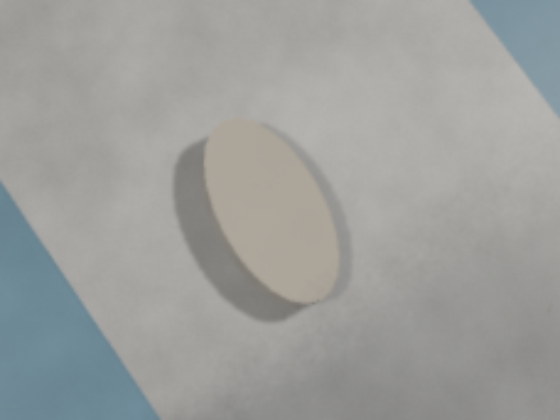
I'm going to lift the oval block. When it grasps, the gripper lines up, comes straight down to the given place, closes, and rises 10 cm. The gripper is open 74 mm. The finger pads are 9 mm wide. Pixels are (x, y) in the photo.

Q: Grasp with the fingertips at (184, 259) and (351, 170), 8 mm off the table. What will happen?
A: It's held firmly, and lifts cleanly.
